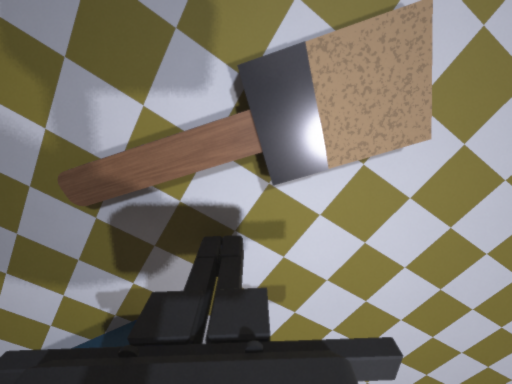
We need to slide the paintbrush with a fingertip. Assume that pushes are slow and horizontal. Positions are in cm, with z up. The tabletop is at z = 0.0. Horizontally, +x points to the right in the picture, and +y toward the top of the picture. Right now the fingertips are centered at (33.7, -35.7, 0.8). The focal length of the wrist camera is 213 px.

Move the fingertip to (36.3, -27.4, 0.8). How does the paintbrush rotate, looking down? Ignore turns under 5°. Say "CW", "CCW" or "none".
CW

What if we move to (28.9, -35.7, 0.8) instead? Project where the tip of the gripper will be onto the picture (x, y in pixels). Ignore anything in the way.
(136, 246)
